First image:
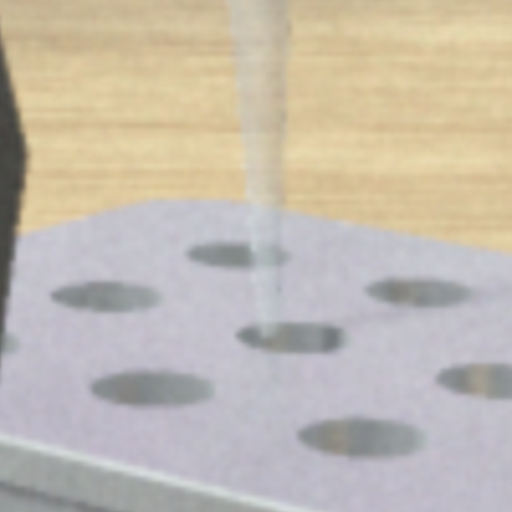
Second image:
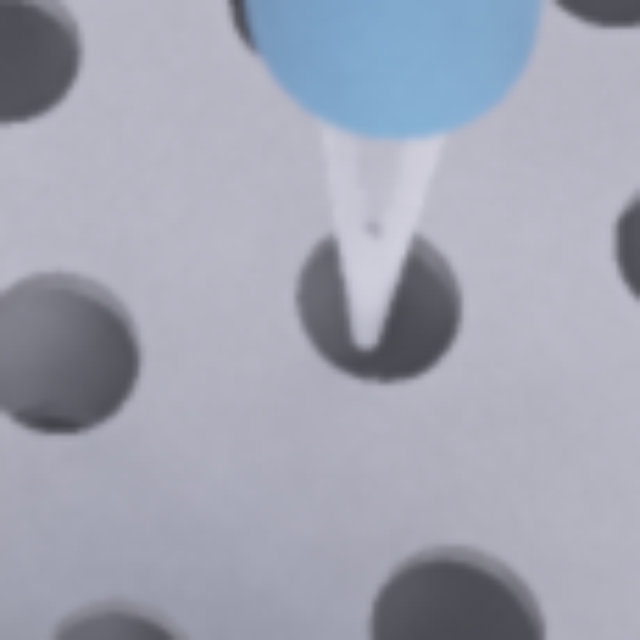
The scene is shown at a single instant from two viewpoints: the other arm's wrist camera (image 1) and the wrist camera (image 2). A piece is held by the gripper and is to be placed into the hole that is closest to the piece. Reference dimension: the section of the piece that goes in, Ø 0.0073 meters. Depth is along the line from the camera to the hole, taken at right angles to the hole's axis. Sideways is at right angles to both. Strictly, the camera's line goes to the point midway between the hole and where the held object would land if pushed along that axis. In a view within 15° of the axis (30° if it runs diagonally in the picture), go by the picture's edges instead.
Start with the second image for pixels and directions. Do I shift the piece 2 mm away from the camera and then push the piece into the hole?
No. Swing the piece's tail end 3° right and 2° away from the camera, pivoting on its lower end. Then make that move, and guide it straight in.

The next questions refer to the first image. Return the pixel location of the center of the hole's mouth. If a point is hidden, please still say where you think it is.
[295, 337]

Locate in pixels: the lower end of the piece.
[269, 336]

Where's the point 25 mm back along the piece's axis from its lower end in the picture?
[259, 15]

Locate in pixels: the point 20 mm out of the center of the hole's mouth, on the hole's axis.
[304, 84]

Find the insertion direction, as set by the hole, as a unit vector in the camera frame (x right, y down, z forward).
[-0.05, 0.96, 0.28]

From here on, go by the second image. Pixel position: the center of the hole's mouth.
[378, 301]

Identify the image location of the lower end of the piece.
[365, 335]

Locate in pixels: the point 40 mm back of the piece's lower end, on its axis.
[385, 79]

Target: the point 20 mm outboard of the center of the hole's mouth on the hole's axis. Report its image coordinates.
[416, 178]

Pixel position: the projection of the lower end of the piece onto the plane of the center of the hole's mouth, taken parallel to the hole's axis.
[365, 336]

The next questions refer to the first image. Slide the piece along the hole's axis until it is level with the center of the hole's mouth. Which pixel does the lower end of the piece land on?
[269, 339]

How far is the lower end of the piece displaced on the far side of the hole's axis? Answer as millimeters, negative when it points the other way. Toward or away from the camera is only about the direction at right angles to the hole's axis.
-1

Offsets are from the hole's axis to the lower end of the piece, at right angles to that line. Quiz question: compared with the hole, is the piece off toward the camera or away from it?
Toward it

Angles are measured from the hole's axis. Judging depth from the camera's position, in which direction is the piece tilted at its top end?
Away from the camera's position

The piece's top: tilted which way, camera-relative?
Away from the camera.
